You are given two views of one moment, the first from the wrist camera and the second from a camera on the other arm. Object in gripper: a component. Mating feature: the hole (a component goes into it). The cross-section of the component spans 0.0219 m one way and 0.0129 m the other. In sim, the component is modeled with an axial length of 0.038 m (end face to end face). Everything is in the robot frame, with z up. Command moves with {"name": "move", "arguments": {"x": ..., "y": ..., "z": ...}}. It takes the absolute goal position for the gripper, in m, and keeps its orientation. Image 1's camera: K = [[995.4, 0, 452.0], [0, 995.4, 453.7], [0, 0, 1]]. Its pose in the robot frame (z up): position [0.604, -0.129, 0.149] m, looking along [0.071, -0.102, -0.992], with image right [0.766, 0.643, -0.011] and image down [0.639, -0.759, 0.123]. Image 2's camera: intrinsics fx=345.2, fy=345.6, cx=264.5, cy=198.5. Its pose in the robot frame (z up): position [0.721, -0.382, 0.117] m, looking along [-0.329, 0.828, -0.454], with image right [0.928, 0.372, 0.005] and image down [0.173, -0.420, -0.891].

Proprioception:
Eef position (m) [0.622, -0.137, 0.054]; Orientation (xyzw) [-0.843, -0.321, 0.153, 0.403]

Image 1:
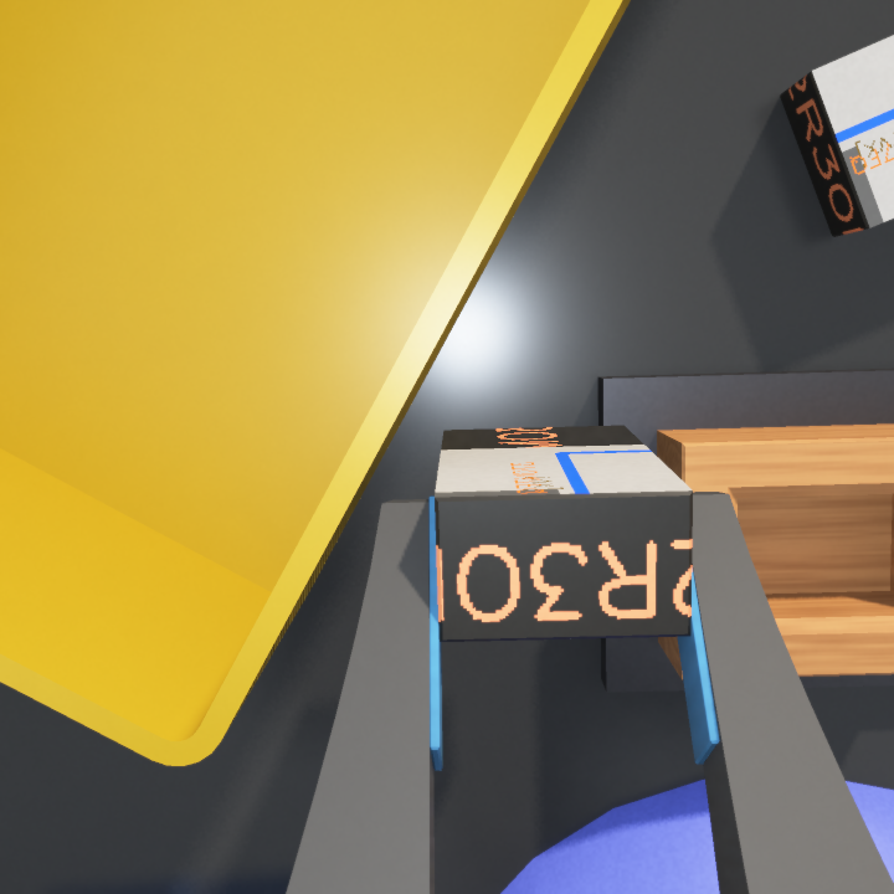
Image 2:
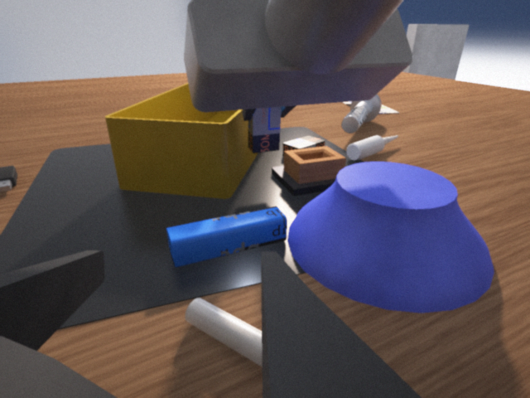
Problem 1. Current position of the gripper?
[0.622, -0.137, 0.054]
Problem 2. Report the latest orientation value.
[-0.843, -0.321, 0.153, 0.403]
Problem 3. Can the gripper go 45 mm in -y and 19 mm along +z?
{"name": "move", "arguments": {"x": 0.622, "y": -0.182, "z": 0.073}}
